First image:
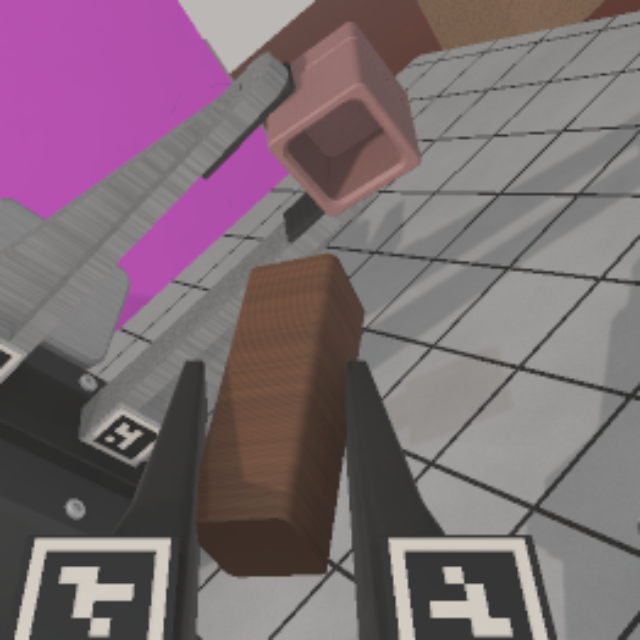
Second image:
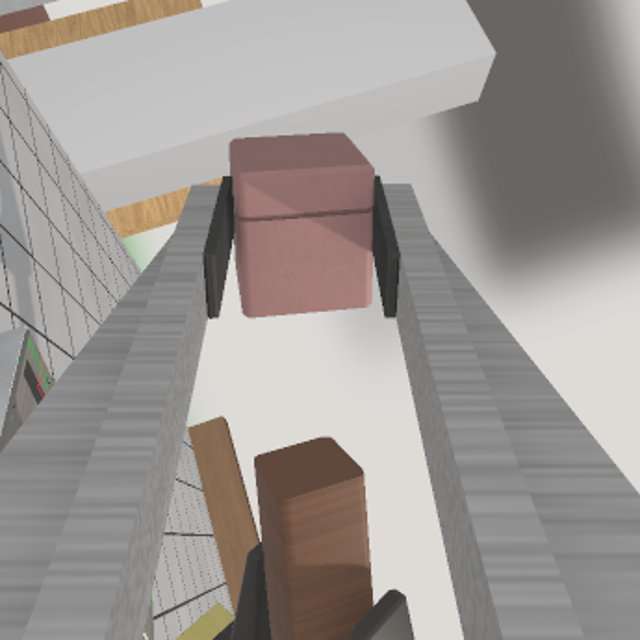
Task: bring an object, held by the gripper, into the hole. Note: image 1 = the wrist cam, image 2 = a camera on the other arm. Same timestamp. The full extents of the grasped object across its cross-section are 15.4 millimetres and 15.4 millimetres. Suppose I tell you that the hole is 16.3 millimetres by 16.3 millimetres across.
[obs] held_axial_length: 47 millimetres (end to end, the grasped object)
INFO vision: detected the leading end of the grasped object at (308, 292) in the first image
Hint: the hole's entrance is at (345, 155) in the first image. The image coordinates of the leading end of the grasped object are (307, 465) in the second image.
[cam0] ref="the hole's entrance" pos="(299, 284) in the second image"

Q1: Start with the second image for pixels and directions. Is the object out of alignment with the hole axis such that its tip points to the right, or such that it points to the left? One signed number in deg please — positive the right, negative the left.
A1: -4
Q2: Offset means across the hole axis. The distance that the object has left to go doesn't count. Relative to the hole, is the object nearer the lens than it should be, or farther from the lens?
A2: Nearer
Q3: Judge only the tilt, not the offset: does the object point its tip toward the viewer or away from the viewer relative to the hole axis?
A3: away
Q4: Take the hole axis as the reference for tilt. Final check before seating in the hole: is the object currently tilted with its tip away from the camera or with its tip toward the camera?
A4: It is tilted with its tip 11° away from the camera.
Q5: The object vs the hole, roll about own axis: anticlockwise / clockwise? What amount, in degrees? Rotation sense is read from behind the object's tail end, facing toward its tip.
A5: clockwise, 14°
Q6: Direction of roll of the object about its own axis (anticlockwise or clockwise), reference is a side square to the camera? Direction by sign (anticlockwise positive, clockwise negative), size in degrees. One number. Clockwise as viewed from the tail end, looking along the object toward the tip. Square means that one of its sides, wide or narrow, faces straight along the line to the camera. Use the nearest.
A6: -20
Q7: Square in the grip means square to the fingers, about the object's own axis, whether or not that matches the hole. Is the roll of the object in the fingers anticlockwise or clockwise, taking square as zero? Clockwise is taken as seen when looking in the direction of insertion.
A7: anticlockwise
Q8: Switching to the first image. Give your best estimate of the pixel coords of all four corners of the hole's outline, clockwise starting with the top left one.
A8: (282, 148), (357, 98), (407, 161), (334, 206)
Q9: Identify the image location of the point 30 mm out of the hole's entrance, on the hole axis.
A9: (357, 260)
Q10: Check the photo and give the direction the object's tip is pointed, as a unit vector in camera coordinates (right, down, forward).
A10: [0.18, -0.78, 0.61]
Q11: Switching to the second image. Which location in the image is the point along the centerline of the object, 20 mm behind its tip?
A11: (316, 569)
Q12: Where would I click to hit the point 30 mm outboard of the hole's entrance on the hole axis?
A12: (302, 427)
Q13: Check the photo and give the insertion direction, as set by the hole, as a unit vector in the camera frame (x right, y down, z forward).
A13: [-0.02, -0.94, -0.34]
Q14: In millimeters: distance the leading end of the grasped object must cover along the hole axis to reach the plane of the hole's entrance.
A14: 29.9 mm
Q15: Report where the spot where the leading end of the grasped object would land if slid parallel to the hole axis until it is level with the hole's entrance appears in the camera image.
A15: (304, 313)
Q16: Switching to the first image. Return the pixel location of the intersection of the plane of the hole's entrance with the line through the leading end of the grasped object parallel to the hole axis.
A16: (302, 186)
